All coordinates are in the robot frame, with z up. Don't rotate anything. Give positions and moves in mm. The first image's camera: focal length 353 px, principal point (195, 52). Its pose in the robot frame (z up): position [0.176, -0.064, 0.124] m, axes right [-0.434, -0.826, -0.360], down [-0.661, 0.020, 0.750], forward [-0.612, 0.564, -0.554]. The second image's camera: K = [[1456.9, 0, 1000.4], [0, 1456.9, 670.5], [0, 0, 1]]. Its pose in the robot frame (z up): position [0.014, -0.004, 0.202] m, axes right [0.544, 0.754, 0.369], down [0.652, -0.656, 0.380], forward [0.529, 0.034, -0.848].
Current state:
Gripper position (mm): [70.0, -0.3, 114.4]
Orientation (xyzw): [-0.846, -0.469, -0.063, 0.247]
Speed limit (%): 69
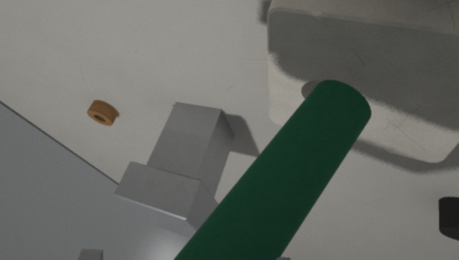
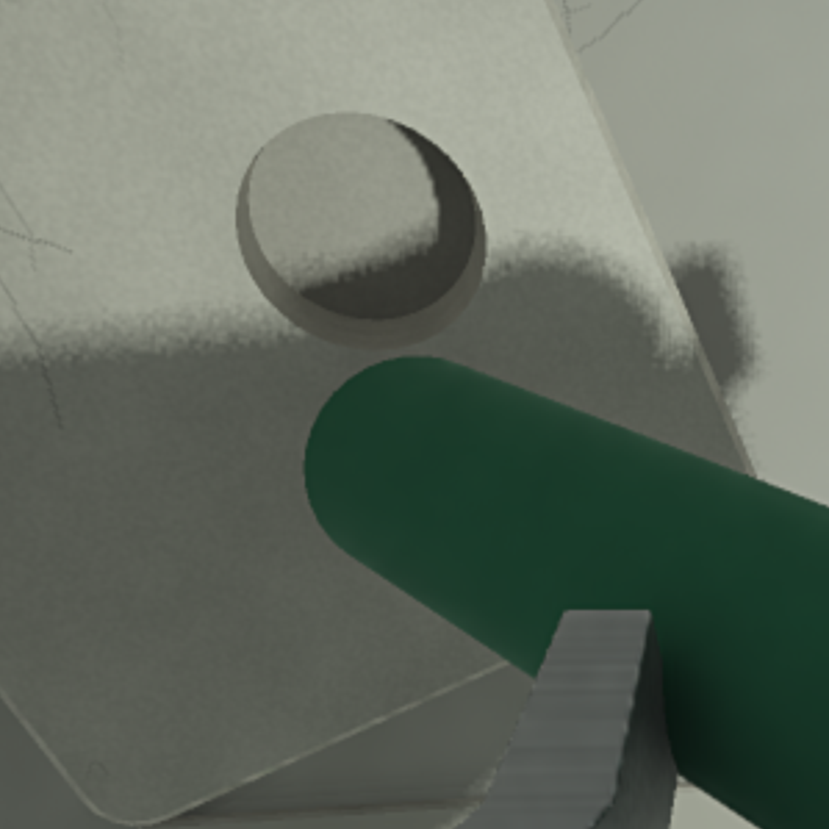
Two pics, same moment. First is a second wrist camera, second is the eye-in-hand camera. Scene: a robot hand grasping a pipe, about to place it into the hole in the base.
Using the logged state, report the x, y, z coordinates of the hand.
[70.0, -0.3, 114.4]
